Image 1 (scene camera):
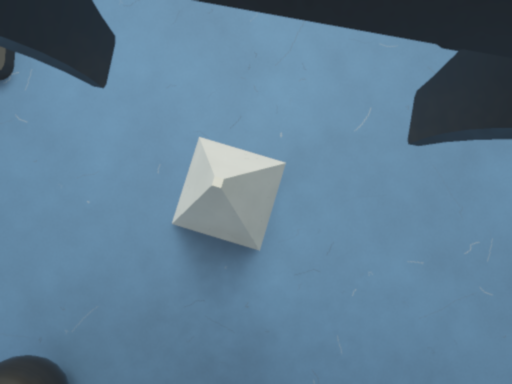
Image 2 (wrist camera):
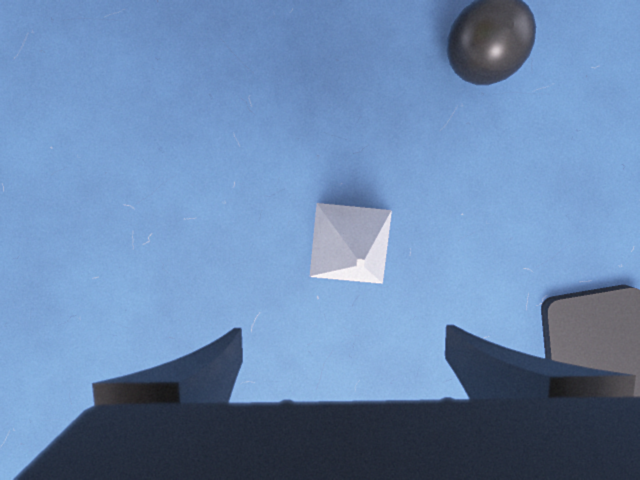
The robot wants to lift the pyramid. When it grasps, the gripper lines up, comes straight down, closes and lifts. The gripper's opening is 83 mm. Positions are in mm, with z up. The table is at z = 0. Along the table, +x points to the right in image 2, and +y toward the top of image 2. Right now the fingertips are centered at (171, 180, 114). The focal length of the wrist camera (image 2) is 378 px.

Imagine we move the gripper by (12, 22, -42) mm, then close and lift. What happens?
The fingers miss it, and close on air.
